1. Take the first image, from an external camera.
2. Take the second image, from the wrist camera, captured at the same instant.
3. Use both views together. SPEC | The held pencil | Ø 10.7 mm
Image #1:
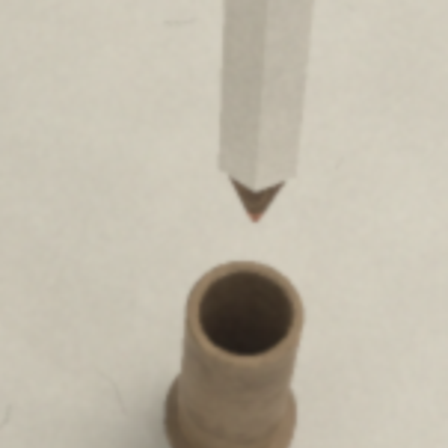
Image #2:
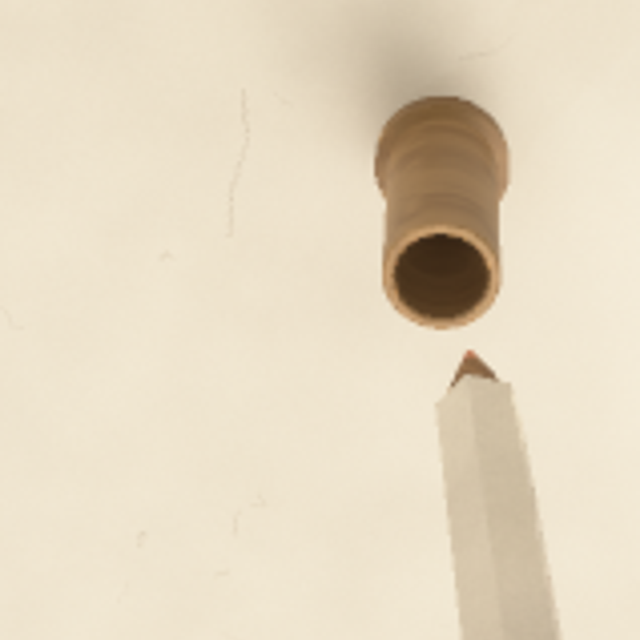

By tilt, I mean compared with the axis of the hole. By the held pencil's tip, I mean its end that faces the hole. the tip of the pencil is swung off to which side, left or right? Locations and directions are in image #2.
left

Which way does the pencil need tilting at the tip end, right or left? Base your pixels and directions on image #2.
Right

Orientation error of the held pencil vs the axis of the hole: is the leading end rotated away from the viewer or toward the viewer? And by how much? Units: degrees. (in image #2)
1° away
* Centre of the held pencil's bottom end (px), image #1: (254, 219)
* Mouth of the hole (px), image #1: (245, 312)
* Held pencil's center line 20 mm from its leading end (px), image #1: (261, 126)
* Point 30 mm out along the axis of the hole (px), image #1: (260, 201)
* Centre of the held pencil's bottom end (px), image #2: (470, 353)
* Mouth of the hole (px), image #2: (441, 278)
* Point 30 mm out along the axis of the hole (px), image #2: (440, 396)
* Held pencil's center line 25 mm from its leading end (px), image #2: (485, 459)
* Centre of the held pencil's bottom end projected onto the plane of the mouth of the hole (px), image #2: (469, 282)
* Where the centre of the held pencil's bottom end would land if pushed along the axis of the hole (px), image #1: (245, 287)
